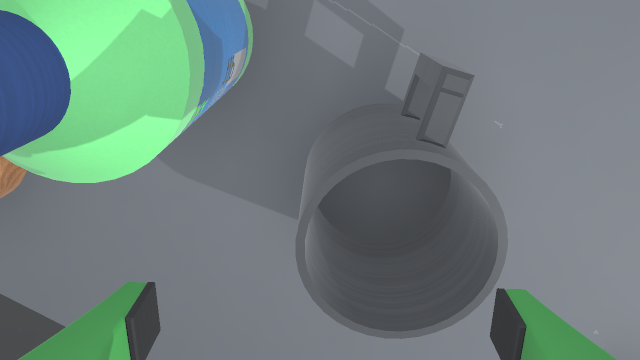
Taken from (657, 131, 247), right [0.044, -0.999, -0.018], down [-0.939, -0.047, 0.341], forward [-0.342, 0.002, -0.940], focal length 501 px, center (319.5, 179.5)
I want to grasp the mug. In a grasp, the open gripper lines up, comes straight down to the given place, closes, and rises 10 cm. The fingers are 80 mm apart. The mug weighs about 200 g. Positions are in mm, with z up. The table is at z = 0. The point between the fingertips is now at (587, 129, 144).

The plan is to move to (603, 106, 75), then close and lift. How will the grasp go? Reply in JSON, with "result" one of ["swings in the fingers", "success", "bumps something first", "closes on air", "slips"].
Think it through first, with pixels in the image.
Open fingertips: (281, 158) and (505, 162)
Their height above the table: 75 mm
Way in: clear.
The fingers overlap it by 5 mm from their tips.
They meet a corner or a slope.
That's too steep for friction to hold.
Answer: {"result": "slips"}

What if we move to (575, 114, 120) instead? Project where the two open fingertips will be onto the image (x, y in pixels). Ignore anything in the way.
(237, 294) and (511, 299)
